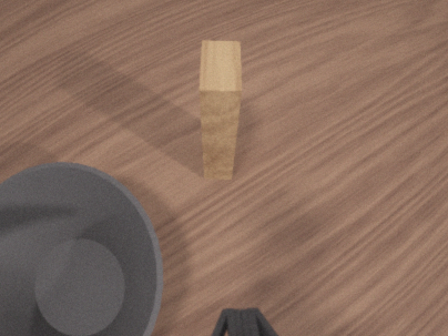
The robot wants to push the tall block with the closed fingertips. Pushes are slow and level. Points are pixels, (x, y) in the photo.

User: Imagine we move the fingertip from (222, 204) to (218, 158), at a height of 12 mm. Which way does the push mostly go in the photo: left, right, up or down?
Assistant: up

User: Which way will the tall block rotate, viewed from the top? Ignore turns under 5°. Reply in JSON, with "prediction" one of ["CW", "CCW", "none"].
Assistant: {"prediction": "none"}
